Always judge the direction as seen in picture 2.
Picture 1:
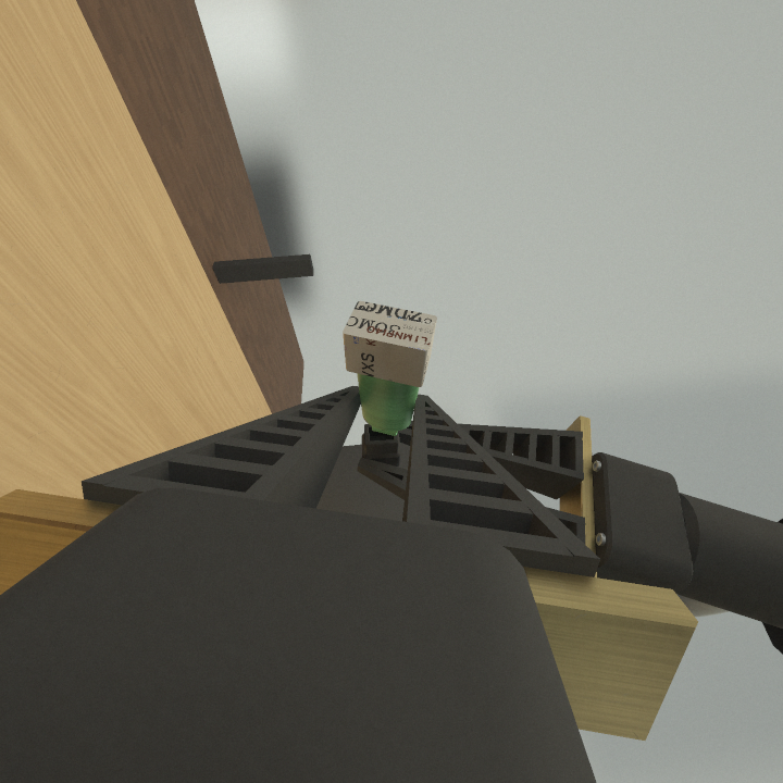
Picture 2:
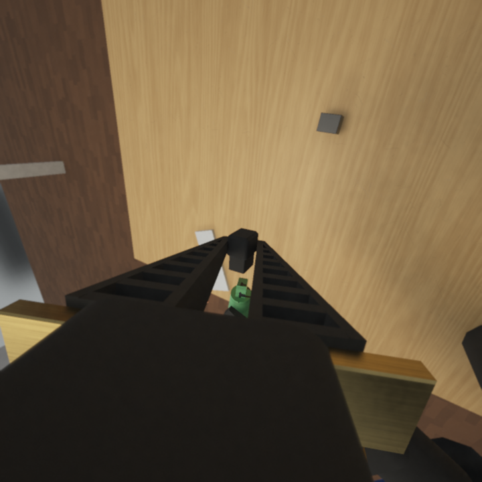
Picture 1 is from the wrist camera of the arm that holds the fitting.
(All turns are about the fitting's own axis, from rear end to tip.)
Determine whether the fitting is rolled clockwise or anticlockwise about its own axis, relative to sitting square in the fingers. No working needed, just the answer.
anticlockwise
